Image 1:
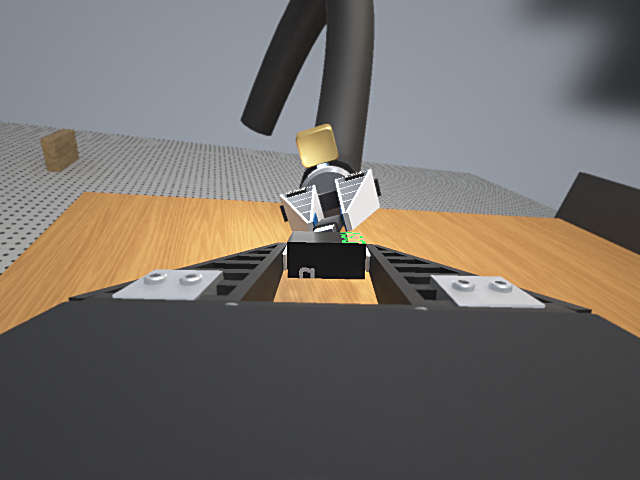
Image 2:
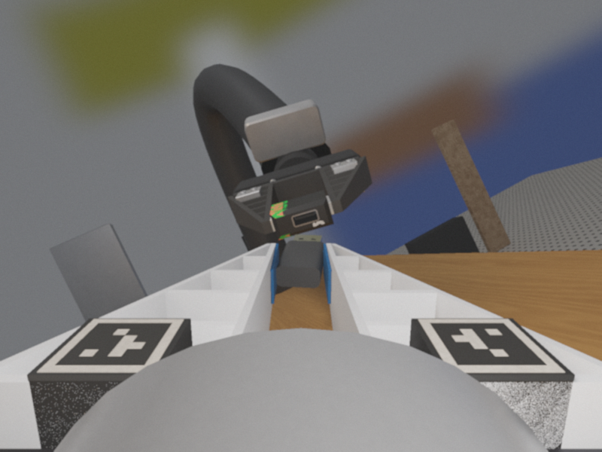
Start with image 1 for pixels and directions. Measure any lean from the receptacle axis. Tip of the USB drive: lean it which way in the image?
Right

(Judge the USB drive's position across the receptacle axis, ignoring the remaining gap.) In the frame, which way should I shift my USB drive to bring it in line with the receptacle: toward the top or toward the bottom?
top

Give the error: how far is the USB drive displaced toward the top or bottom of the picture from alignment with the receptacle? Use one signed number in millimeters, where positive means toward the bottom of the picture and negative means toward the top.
+1.6 mm

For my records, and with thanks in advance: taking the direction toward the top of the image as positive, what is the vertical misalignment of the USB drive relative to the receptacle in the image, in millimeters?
-1.6 mm
